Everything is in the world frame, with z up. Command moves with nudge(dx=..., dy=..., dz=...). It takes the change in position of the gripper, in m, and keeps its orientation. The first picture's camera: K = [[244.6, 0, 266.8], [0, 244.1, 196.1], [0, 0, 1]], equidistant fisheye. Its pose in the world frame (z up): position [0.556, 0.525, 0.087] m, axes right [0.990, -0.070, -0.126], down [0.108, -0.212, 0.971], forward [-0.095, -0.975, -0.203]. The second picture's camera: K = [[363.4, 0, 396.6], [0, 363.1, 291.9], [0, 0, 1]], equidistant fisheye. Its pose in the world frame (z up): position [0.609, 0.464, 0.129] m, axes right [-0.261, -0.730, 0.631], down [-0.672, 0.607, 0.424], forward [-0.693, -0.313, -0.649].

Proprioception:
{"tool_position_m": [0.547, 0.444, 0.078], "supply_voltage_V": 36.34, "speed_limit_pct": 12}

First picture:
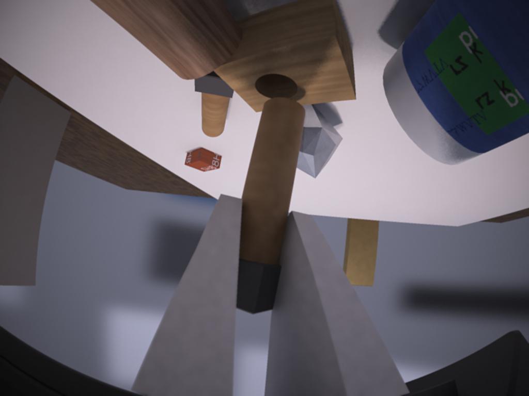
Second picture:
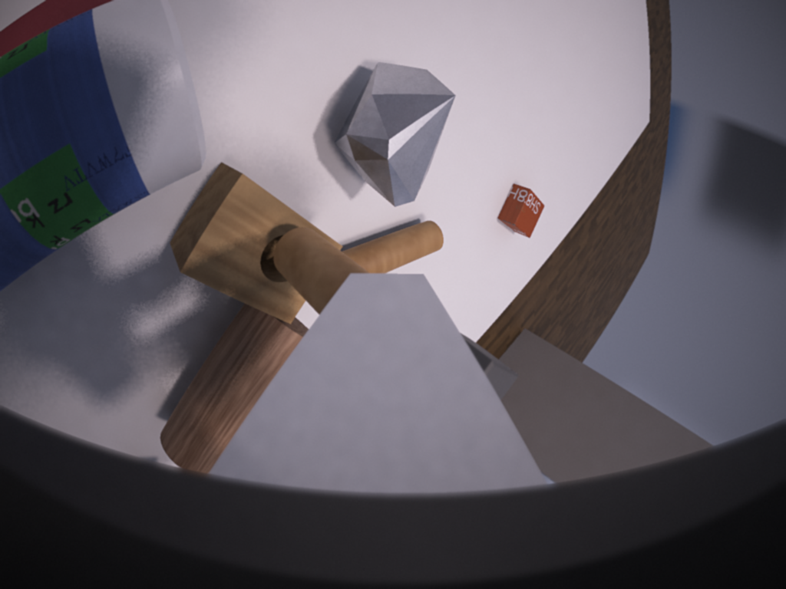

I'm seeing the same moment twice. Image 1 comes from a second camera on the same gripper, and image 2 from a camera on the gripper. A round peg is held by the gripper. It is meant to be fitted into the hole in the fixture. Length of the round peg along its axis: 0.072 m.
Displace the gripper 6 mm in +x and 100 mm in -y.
nudge(dx=0.006, dy=-0.100, dz=0.000)
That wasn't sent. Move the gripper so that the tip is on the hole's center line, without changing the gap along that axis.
nudge(dx=-0.004, dy=0.004, dz=0.000)
